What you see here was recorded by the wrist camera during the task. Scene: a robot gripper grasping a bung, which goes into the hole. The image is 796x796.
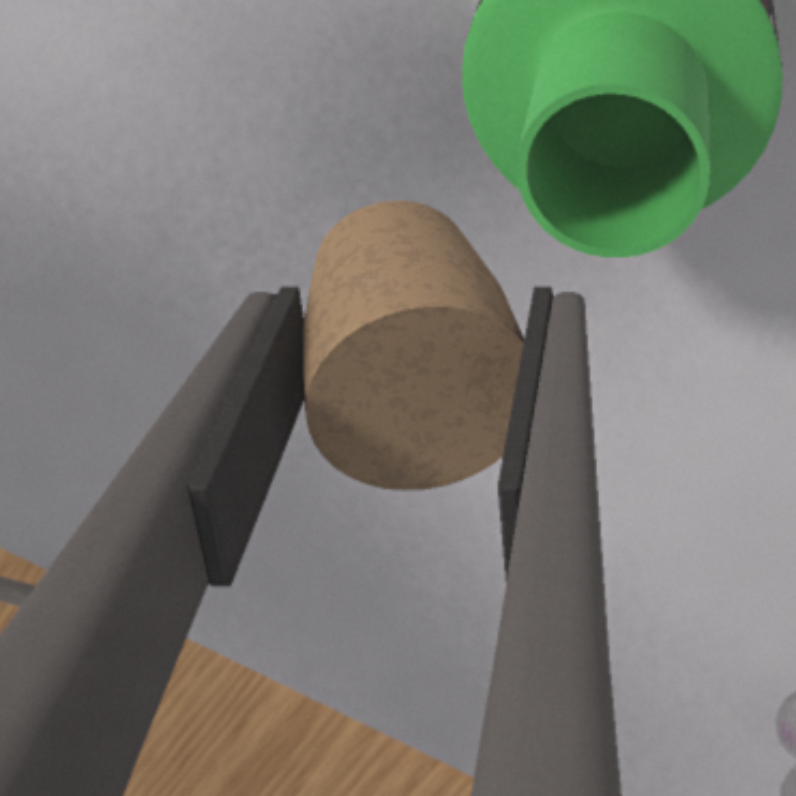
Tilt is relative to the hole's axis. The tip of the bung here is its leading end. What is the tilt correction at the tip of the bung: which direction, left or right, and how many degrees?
Right, 17°
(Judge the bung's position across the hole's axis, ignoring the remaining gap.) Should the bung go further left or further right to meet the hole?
right
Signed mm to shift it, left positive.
-26 mm
